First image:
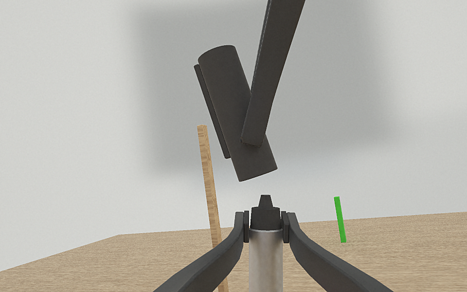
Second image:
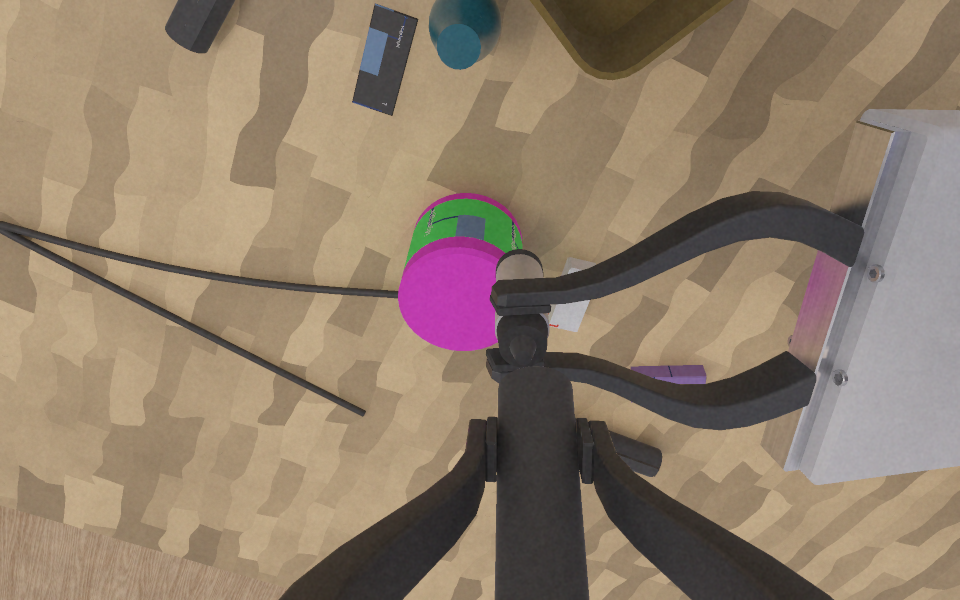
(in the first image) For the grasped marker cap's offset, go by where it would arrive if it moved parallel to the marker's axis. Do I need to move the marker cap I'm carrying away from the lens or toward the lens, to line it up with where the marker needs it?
I need to move it away from the lens.
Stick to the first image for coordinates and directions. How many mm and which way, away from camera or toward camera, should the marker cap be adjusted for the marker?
3 mm away from the camera.
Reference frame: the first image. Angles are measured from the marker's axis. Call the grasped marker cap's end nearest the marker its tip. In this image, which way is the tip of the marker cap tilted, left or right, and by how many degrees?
Right, 19 degrees
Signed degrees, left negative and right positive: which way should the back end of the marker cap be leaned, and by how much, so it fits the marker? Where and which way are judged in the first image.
+19°
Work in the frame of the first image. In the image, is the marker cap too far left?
Yes
